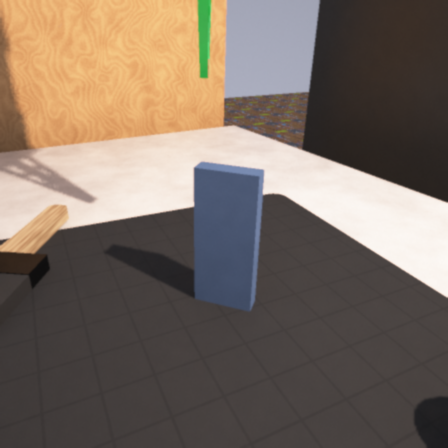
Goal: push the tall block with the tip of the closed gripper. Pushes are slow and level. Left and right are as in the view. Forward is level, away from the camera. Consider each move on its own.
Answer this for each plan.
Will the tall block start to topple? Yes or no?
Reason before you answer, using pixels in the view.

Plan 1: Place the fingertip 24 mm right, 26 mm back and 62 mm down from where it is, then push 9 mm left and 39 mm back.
Center of mass: [226, 239]
Path: [238, 180] to [225, 203]
The push is 74 mm up, and the edge of the base is 7 mm past the center of mass.
Tipping takes table friction over about 0.1, and most tables have more.
Answer: Yes

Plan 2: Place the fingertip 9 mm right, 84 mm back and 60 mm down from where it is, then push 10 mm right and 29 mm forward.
Center of mass: [226, 239]
Path: [213, 213] to [231, 193]
The push is 76 mm up, and the edge of the base is 6 mm past the center of mass.
Tipping takes table friction over about 0.1, and most tables have more.
Answer: Yes

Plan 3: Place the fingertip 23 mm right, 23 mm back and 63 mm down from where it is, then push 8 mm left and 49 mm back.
Center of mass: [226, 239]
Path: [236, 180] to [223, 210]
The push is 72 mm up, and the edge of the base is 7 mm past the center of mass.
Tipping takes table friction over about 0.1, and most tables have more.
Answer: Yes
